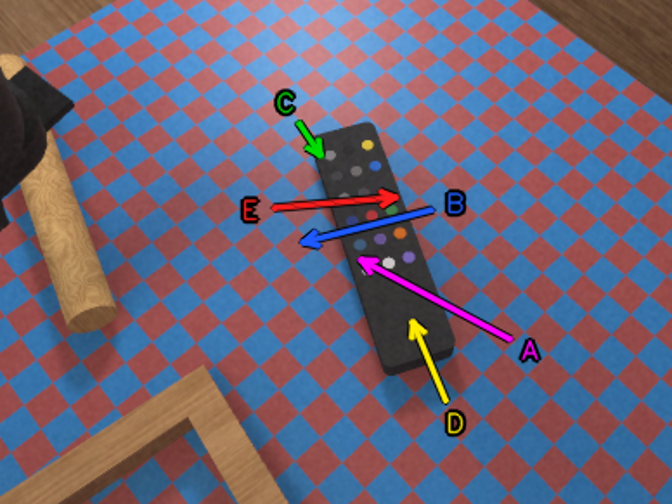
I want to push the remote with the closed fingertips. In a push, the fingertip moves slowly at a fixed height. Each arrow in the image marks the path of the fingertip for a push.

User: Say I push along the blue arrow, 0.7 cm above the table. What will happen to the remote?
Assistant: It slides, and turns counterclockwise by about 45° (seen from above).
